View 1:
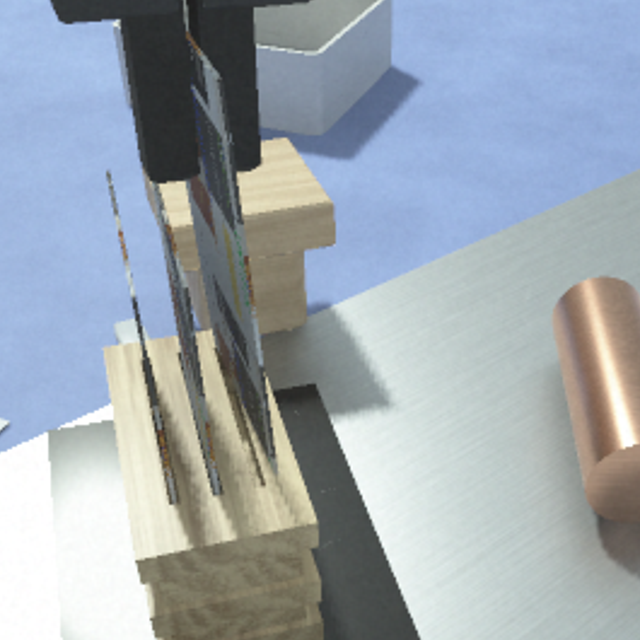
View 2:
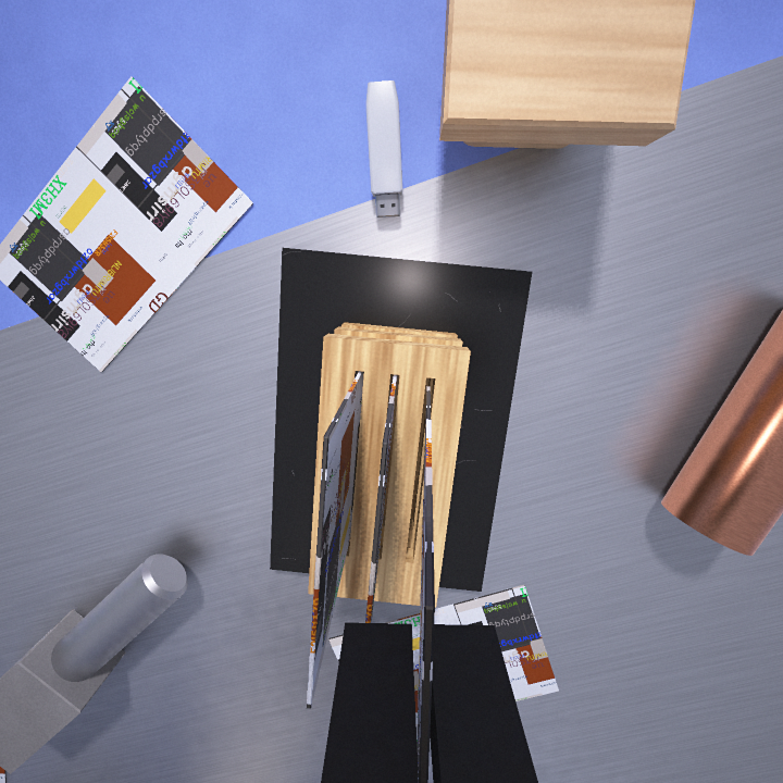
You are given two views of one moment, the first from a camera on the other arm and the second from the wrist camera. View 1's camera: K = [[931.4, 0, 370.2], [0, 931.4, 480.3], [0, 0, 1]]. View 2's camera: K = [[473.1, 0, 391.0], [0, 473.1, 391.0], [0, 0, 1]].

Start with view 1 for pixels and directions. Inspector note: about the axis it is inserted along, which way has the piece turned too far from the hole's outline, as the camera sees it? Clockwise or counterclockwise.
counterclockwise

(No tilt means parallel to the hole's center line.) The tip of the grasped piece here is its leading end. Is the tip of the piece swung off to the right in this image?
Yes.

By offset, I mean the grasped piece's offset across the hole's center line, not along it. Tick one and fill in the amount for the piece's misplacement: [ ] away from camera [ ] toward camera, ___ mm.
Toward camera, 0.6 mm

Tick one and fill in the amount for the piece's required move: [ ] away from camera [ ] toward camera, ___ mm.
Away from camera, 0.6 mm

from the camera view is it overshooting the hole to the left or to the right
to the right

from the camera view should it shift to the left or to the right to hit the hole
to the left
